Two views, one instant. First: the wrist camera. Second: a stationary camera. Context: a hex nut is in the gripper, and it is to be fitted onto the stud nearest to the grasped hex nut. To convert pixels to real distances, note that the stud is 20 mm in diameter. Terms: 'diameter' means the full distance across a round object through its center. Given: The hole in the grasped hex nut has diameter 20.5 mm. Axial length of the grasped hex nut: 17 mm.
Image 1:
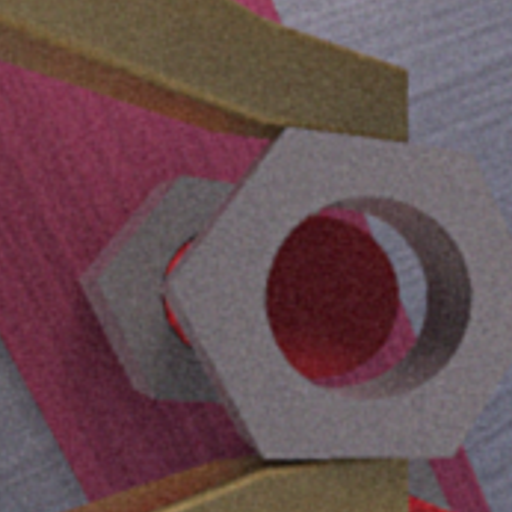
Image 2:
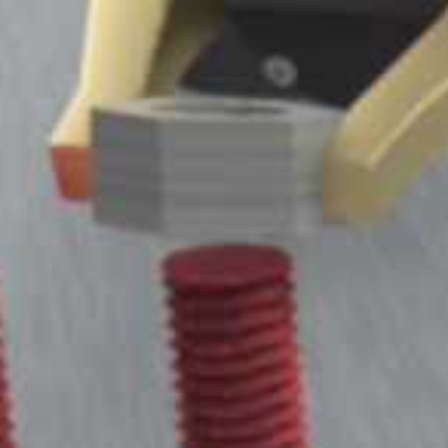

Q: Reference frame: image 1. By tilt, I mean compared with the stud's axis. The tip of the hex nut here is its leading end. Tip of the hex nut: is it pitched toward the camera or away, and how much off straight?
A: Away, 7°
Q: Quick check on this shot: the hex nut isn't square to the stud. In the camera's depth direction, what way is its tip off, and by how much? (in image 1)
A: Away from the camera, 7°
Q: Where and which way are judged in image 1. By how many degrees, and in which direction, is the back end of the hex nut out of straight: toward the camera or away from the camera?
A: 7°, toward the camera
